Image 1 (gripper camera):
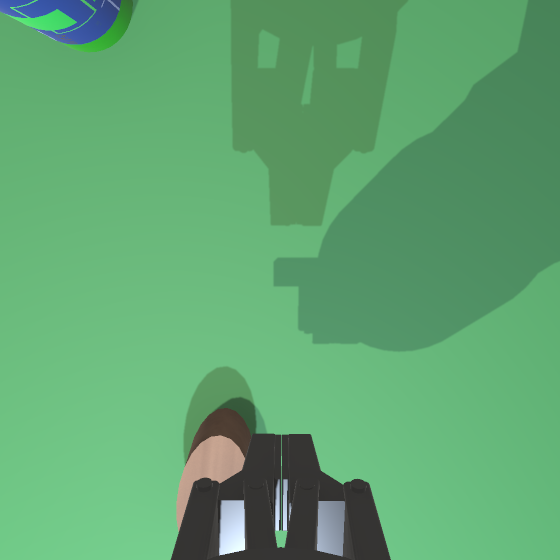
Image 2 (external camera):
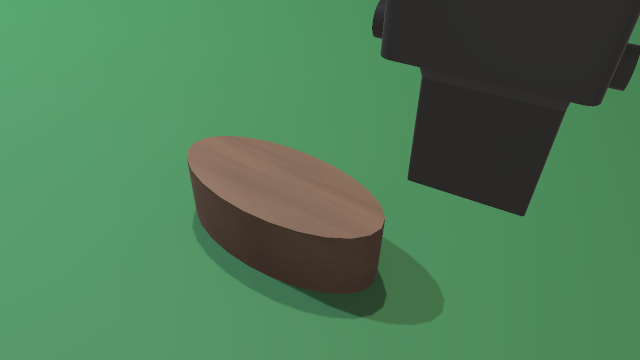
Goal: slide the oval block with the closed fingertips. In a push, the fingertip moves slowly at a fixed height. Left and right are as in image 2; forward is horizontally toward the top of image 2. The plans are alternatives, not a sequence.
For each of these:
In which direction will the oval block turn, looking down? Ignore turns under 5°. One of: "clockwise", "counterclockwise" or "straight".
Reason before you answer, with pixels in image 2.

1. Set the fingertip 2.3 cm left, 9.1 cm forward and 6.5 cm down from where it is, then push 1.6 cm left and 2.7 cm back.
Center of mass: (280, 209)
Path: (330, 157) to (287, 200)
The line of the push goes through the center of mass.
That leaves almost no lever to turn it.
Answer: straight

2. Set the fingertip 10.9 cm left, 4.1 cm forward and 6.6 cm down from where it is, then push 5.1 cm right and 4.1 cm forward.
Center of mass: (280, 209)
Path: (68, 244) to (240, 170)
Looking along the push, its line passes 2.9 cm left of the center of mass.
Pushing on the left turns it clockwise.
Answer: clockwise

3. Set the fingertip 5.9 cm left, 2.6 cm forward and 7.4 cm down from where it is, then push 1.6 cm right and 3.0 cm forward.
Center of mass: (280, 209)
Path: (217, 298) to (275, 231)
The line of the push goes through the center of mass.
That leaves almost no lever to turn it.
Answer: straight
